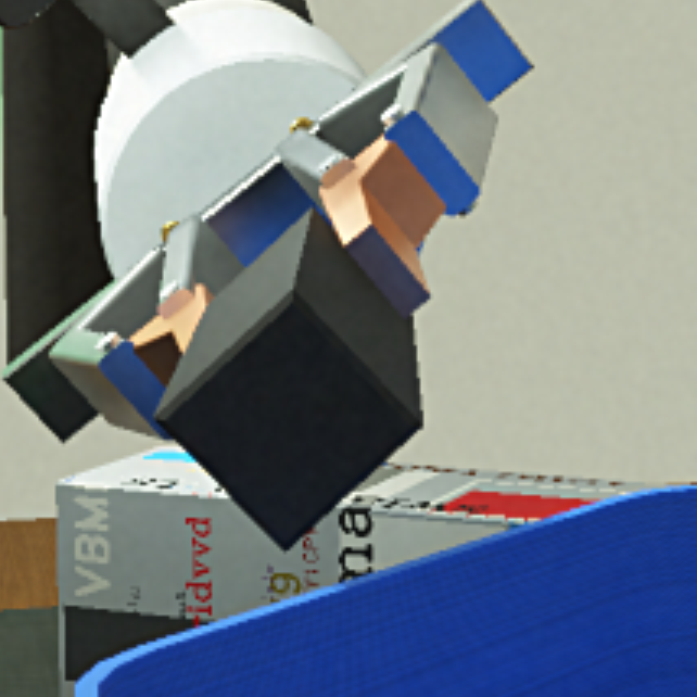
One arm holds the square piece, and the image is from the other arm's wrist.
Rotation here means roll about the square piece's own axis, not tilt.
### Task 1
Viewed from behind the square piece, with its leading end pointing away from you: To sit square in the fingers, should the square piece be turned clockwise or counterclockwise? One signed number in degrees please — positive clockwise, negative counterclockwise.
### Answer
-4

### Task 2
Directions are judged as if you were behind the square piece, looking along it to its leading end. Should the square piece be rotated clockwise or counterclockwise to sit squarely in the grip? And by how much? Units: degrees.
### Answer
Counterclockwise, 4°

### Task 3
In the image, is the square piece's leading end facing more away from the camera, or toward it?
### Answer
Toward
